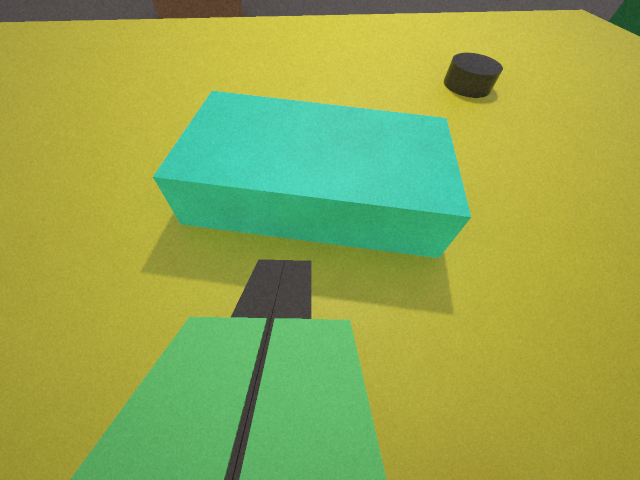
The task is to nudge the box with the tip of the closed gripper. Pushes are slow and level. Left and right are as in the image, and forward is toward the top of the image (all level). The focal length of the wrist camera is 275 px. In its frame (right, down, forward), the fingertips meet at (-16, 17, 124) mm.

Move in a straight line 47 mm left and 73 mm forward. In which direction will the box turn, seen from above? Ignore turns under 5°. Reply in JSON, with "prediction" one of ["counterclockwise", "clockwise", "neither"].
{"prediction": "clockwise"}

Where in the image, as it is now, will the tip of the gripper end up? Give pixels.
(215, 165)
